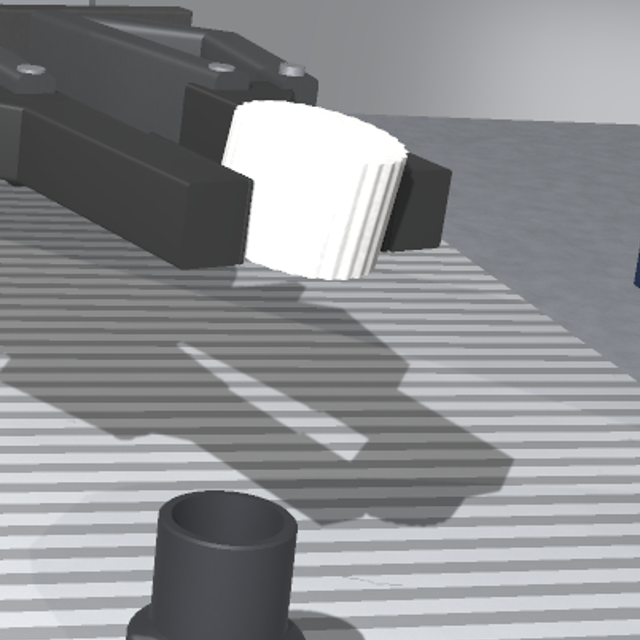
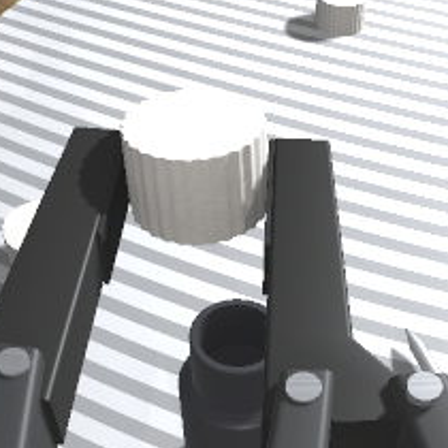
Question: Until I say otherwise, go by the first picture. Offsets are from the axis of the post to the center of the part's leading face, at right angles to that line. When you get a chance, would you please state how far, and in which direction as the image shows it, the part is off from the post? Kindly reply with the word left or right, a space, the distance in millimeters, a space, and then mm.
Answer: right 5.2 mm
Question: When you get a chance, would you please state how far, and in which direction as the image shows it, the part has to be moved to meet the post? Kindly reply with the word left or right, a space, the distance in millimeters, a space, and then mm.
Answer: left 5.2 mm
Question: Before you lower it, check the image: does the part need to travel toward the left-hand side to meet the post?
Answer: Yes
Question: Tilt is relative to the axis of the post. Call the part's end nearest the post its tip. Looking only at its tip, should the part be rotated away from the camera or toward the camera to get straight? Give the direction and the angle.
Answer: Toward the camera, 5°
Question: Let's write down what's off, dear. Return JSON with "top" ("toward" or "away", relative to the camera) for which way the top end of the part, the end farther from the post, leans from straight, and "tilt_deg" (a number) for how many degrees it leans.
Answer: {"top": "toward", "tilt_deg": 5}
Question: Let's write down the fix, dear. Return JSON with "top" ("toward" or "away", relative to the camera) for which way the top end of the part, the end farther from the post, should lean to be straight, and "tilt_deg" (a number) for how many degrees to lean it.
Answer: {"top": "away", "tilt_deg": 5}
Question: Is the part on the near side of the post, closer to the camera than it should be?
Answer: No
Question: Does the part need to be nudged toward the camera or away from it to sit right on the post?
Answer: Toward it
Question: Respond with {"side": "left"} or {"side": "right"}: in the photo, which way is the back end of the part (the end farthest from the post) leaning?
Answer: {"side": "right"}
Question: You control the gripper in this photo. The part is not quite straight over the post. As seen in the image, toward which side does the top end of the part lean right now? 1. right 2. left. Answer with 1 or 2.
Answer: 1
